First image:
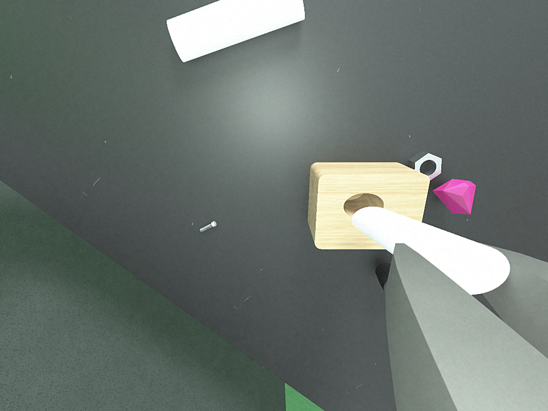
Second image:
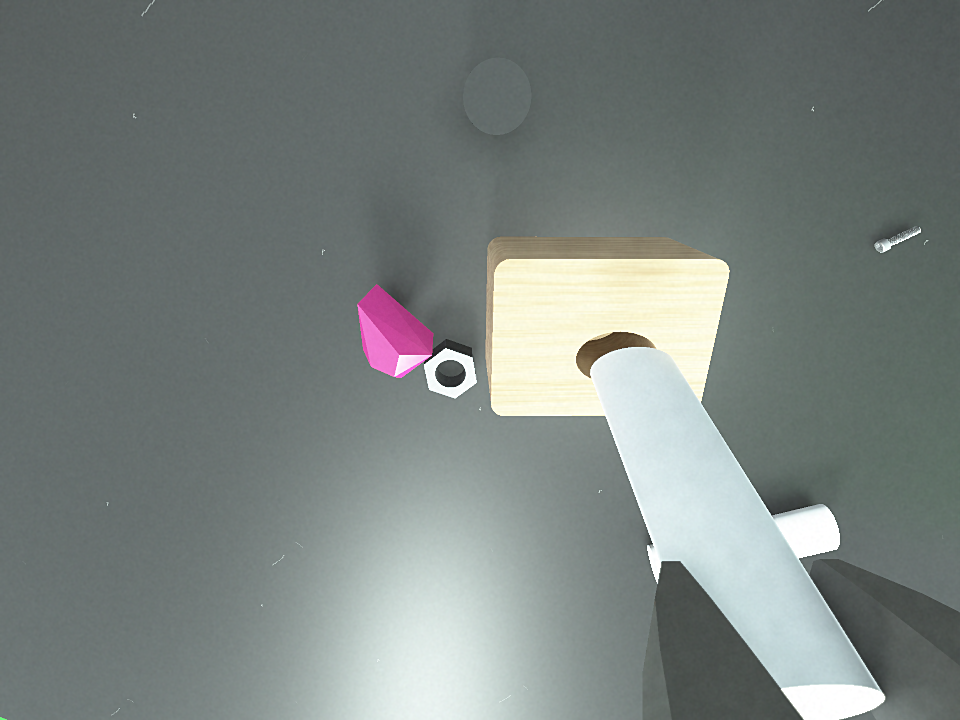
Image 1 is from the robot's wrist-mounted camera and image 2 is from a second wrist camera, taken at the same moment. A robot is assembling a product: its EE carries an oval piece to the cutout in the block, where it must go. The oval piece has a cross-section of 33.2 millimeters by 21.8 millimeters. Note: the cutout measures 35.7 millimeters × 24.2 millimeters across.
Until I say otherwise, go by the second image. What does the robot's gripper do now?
Swing the oval piece's tail end 12 degrees toward the top of the picture, pivoting on its leading end. Move the oval piece 4.2 mm toward the bottom of the picture. Then guide it straight in.
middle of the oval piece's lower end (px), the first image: (372, 219)
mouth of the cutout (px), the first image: (363, 206)
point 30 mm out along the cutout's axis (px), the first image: (376, 219)
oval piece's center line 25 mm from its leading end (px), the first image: (384, 226)
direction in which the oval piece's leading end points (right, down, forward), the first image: [0.01, -0.12, 0.99]
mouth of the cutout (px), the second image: (616, 357)
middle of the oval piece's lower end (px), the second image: (632, 369)
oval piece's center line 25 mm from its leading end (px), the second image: (654, 413)
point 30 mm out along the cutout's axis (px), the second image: (640, 390)
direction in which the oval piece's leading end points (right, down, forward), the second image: [-0.03, -0.58, 0.81]
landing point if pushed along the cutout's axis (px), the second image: (616, 349)
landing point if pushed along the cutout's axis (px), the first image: (363, 210)

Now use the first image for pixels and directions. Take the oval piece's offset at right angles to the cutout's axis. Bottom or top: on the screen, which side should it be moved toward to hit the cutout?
top
